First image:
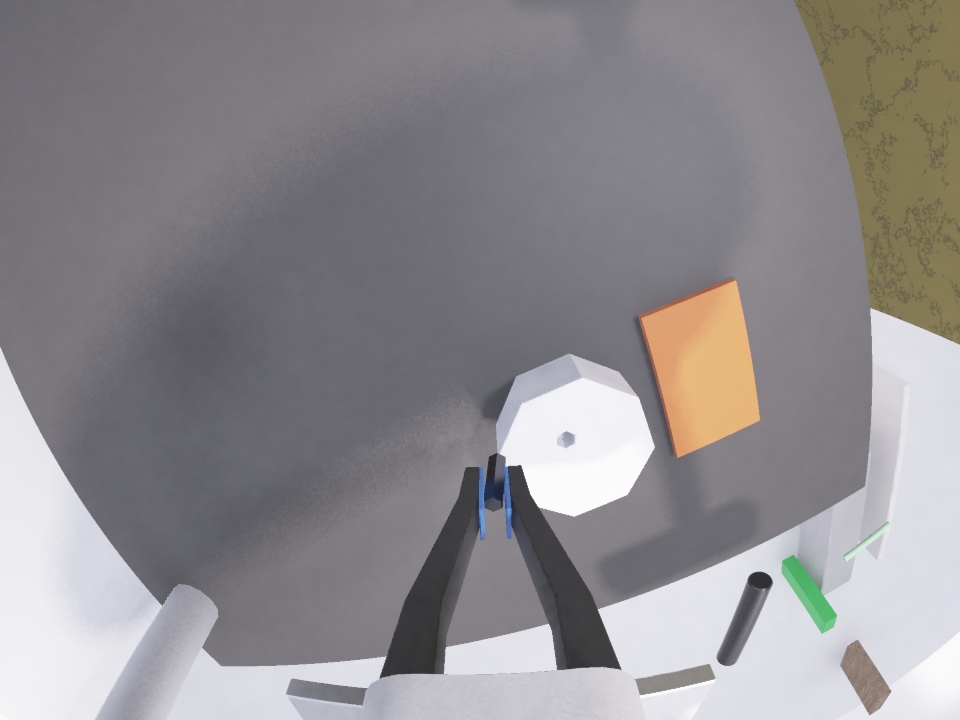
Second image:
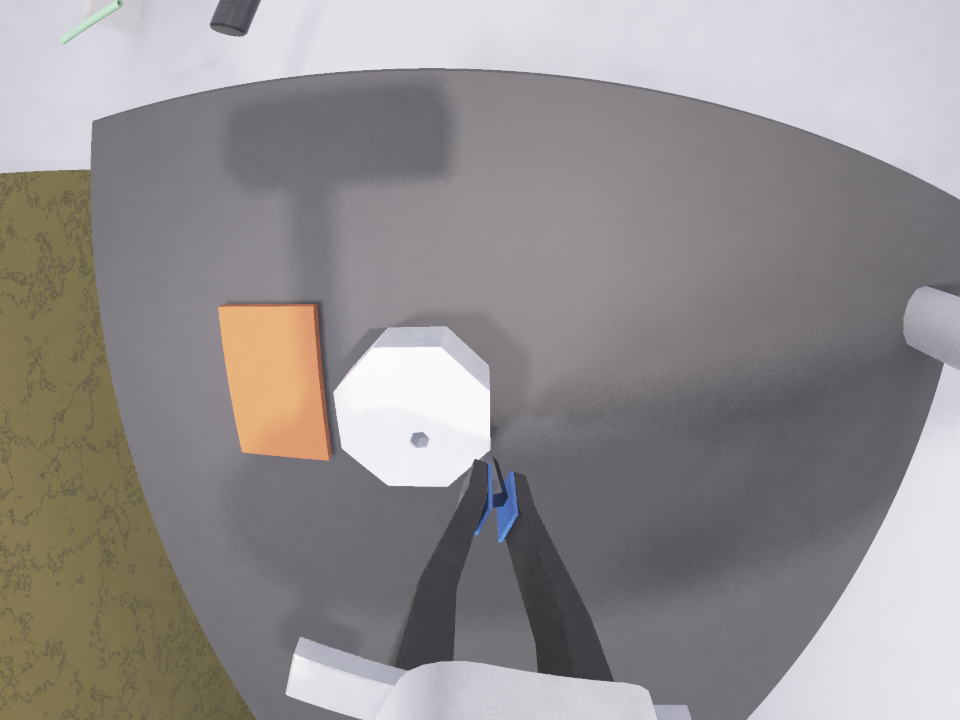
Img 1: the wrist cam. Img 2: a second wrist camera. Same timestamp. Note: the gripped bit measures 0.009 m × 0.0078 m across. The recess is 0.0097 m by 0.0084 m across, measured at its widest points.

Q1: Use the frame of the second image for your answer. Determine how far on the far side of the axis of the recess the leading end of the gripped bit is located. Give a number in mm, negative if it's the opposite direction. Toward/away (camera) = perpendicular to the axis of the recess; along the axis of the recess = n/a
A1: 3.9
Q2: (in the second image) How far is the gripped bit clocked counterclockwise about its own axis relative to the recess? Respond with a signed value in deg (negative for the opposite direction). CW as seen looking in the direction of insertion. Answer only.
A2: 0.0
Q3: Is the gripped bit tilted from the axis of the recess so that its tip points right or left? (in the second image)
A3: Left
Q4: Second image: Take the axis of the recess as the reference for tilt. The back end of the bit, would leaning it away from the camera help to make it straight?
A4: Yes
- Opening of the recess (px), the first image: (566, 440)
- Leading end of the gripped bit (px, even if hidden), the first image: (497, 459)
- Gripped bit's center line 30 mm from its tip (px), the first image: (493, 502)
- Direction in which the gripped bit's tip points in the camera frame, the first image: [0.09, -0.41, 0.91]
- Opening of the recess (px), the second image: (419, 440)
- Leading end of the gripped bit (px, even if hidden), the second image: (488, 463)
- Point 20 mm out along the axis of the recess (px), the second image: (414, 463)
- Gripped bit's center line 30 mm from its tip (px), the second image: (497, 498)
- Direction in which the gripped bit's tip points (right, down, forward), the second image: [-0.11, -0.28, 0.95]
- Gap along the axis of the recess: 6.6 mm
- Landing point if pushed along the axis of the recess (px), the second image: (488, 455)
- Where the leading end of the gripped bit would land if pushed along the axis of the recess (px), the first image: (497, 452)
